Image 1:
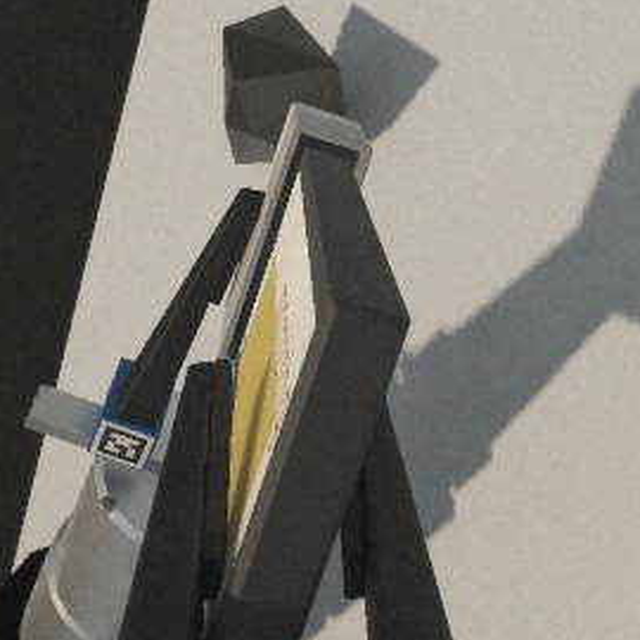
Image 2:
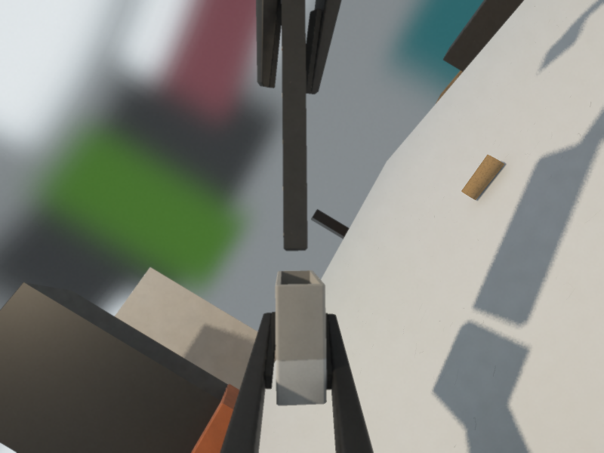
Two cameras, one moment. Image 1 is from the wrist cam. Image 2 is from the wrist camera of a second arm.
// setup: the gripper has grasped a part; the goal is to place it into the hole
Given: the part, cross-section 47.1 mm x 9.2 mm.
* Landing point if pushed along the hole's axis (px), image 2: [294, 276]
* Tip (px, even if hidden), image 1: [291, 259]
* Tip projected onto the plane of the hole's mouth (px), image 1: [290, 246]
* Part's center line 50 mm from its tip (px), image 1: [294, 335]
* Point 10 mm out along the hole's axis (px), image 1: [294, 267]
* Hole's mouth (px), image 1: [294, 256]
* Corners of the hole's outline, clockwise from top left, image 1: [300, 132], [364, 153], [288, 377], [225, 357]
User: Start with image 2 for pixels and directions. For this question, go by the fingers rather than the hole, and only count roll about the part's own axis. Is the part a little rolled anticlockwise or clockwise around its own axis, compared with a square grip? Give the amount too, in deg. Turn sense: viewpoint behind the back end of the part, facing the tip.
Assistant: Clockwise, 19 degrees
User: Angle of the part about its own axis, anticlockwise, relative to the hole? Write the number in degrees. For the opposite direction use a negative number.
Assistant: 0
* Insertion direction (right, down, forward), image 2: [0.01, 1.00, -0.03]
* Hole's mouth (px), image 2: [297, 276]
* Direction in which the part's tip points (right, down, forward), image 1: [-0.01, -0.11, 0.99]
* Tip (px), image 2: [293, 249]
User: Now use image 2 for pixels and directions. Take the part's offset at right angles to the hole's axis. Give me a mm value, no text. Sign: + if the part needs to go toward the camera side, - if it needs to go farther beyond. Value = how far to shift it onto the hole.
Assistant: 2
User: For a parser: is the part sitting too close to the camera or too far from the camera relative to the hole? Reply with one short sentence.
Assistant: It is too far from the camera.
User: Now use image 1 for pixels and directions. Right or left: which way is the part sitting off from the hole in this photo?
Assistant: left
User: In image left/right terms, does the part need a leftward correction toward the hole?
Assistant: No
